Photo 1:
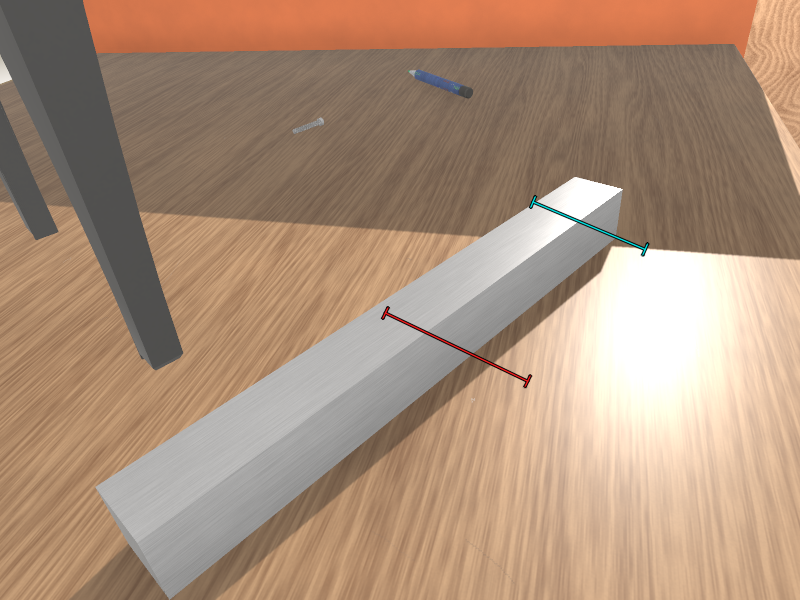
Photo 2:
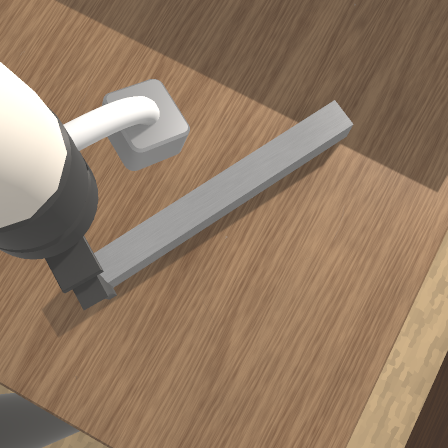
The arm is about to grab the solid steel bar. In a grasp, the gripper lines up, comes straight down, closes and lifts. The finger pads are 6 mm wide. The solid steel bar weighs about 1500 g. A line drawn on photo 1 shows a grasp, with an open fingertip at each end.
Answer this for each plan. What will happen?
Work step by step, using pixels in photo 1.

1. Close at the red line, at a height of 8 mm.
Open fingertips: (385, 313) and (527, 381)
Way in: clear.
The fingers overlap it by 20 mm from their tips.
Width at the pads: 26 mm
Once gripped, the pads press on it head-on.
Weight: about 1500 g
Center of mass: (432, 325), 1 mm horizontally from the middle of where it's gripped
The pads can hold that.
Answer: It's held firmly, and lifts cleanly.
